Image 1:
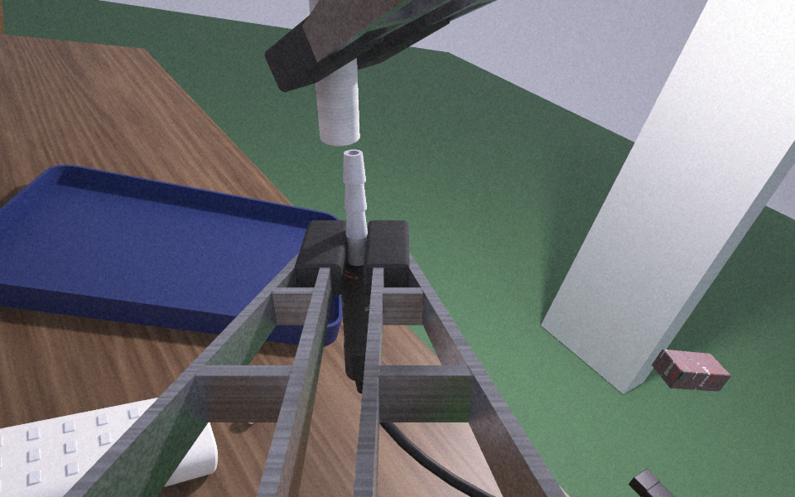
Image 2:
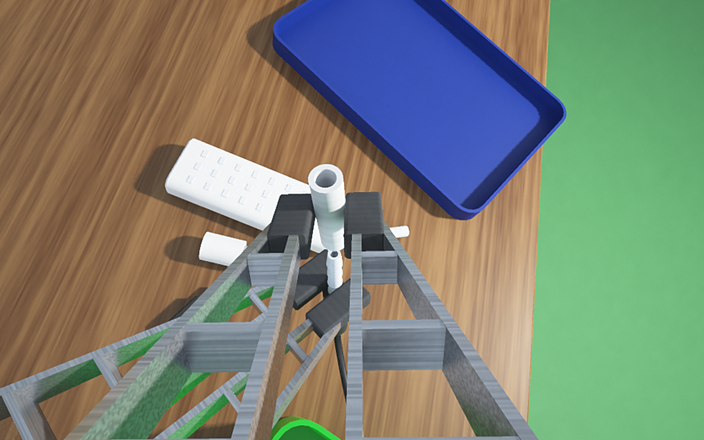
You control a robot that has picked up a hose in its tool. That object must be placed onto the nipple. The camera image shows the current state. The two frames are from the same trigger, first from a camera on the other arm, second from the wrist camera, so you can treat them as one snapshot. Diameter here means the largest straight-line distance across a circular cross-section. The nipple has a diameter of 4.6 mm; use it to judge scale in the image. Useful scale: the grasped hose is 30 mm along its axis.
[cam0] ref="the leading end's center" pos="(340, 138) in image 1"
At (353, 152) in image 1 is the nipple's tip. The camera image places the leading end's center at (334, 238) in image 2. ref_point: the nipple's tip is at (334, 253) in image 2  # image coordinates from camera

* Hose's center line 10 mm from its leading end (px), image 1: (337, 87)
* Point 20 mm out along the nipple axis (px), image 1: (348, 42)
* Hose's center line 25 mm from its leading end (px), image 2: (327, 189)
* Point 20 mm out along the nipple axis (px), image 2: (333, 214)
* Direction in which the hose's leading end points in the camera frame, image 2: [0.03, 0.49, 0.87]
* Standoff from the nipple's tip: 0.0020 m
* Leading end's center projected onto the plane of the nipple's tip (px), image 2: (334, 242)
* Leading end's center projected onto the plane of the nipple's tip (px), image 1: (340, 148)

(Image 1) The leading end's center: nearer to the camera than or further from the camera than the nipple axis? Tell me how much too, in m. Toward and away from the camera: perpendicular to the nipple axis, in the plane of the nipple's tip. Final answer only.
Further, 0.0027 m

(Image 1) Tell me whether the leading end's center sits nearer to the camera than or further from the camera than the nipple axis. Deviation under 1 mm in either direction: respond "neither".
Further

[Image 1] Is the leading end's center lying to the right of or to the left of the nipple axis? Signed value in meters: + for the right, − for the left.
-0.0024

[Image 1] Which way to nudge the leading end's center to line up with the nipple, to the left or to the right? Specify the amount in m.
Right, 0.0024 m

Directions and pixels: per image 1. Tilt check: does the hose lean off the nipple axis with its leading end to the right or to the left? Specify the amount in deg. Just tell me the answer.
0 degrees

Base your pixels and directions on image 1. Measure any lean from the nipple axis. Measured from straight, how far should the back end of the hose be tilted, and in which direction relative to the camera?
5°, away from the camera

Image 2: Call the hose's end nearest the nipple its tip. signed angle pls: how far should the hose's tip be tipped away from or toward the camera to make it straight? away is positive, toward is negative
-3°

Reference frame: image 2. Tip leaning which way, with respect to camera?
Away from the camera.
